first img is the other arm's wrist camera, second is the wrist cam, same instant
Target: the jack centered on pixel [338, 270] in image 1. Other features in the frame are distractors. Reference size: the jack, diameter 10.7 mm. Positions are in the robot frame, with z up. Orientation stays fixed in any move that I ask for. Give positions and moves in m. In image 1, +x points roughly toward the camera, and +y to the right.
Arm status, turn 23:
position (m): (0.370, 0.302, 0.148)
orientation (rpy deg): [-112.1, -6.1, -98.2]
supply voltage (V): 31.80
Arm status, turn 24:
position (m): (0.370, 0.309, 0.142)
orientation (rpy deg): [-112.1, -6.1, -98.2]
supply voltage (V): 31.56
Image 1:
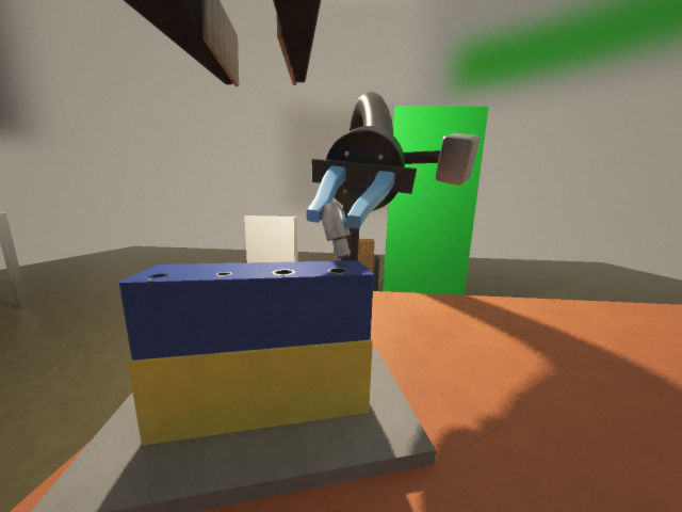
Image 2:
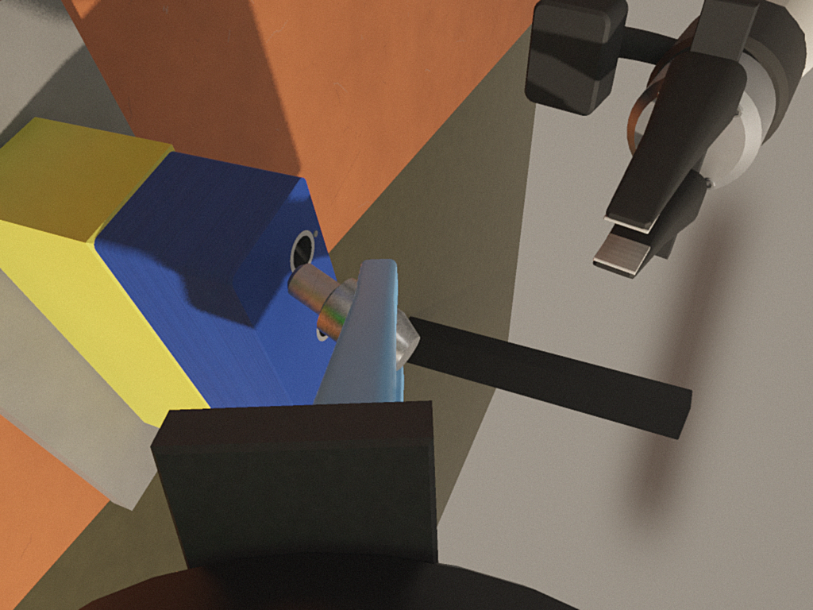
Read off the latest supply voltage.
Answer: 31.56 V
